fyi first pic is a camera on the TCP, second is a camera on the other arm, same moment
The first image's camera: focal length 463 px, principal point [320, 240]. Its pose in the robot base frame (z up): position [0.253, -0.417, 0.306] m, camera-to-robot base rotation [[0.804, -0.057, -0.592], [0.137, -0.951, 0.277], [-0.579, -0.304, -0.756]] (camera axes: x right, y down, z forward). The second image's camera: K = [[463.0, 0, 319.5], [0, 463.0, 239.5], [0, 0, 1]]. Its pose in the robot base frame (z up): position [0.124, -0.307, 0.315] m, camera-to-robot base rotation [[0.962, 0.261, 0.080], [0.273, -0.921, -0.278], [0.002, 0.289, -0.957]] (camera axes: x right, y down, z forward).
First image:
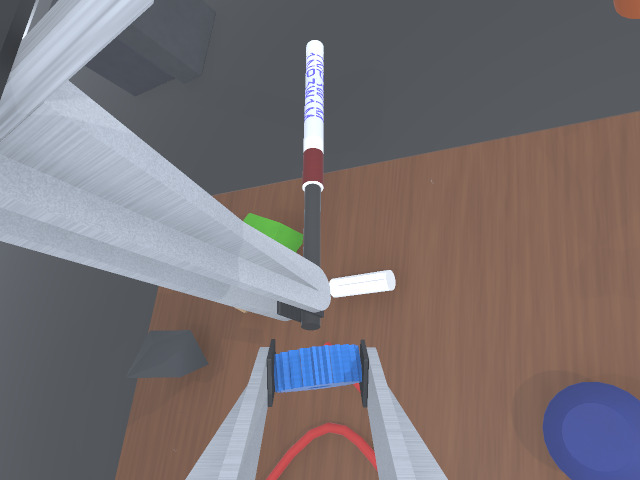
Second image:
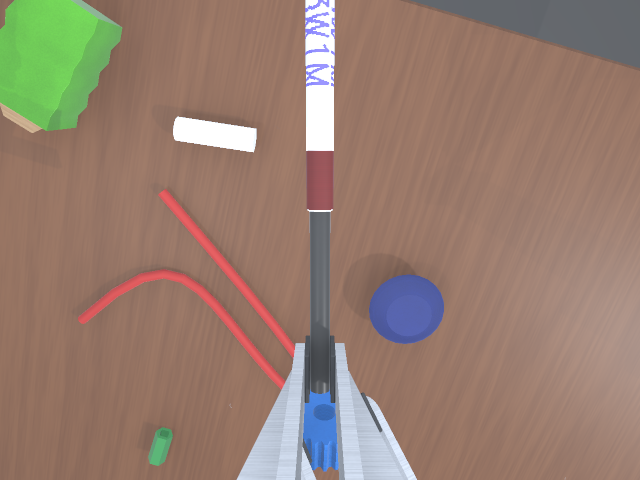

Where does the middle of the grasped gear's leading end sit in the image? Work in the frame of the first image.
[315, 351]

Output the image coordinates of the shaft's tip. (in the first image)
[310, 326]

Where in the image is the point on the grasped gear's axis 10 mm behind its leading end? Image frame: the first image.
[319, 381]

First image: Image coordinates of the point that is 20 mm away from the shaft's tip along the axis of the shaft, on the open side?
[309, 383]

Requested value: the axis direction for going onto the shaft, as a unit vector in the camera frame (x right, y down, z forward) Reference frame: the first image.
[0.00, -0.84, 0.54]

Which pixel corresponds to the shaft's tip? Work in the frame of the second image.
[320, 389]

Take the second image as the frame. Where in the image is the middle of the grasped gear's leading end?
[324, 412]

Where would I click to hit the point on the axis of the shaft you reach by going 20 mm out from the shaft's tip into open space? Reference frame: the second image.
[320, 442]

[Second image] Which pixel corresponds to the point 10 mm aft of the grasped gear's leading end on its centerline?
[323, 433]

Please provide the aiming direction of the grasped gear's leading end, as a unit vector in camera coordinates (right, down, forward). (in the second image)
[0.03, -0.93, -0.38]

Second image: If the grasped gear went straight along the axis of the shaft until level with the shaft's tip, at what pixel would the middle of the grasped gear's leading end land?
[324, 387]

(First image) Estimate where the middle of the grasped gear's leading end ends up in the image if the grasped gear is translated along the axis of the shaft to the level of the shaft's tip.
[316, 326]

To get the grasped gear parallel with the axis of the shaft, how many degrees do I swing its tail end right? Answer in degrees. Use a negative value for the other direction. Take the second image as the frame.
2

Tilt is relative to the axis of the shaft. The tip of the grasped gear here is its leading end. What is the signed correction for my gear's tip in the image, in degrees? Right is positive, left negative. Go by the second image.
-2°

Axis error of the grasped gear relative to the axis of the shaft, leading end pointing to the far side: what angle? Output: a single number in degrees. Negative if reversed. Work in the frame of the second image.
-14

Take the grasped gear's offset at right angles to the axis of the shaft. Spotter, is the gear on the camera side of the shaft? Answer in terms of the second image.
No
